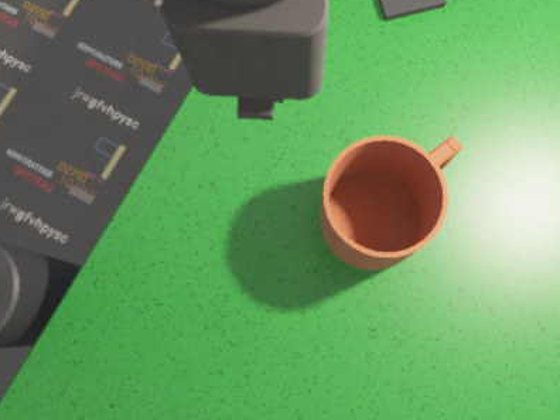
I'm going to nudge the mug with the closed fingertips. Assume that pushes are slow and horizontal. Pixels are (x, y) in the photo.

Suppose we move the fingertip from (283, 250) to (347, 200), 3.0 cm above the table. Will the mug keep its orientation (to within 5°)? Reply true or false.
false
